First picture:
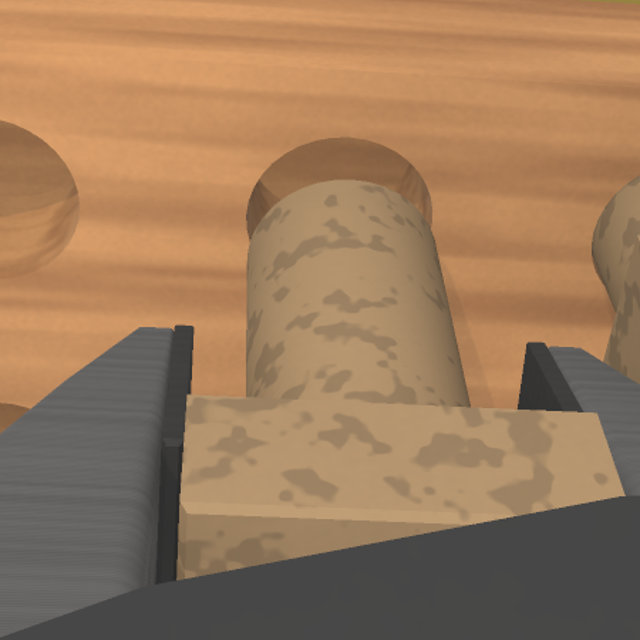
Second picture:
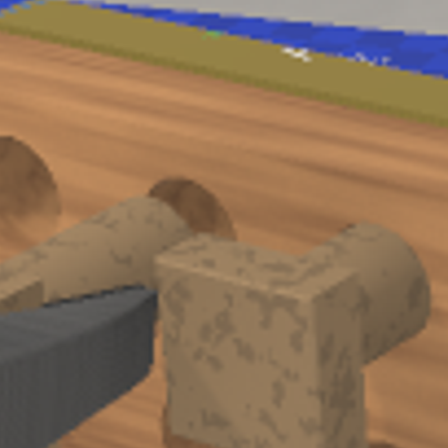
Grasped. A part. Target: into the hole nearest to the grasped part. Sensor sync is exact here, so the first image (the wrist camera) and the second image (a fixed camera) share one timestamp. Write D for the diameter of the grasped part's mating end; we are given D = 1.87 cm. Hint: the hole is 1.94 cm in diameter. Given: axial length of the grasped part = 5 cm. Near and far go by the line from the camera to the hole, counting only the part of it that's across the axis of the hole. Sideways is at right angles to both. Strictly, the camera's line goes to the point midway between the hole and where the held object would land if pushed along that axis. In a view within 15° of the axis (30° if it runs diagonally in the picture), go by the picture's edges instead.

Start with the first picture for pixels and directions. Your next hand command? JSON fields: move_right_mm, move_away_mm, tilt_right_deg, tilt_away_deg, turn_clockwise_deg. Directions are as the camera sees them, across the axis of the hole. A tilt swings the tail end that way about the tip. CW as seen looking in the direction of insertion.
{"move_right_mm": 0.2, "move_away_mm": 0.0, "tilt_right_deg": 0, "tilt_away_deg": 0, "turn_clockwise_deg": 0}
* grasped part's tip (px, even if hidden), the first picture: (341, 253)
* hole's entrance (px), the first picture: (339, 219)
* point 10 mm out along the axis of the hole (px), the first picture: (345, 274)
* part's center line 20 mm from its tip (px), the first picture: (354, 381)
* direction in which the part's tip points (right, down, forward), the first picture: [-0.02, -0.55, 0.83]
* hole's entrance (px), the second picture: (189, 235)
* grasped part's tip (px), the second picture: (161, 250)
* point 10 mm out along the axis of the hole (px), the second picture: (147, 258)
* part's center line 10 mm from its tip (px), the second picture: (117, 273)
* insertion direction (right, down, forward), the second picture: [0.52, -0.33, 0.79]
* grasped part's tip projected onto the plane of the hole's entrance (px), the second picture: (188, 235)
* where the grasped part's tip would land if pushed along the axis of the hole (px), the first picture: (337, 219)
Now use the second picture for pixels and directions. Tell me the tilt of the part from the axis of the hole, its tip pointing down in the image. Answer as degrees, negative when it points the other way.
0.1
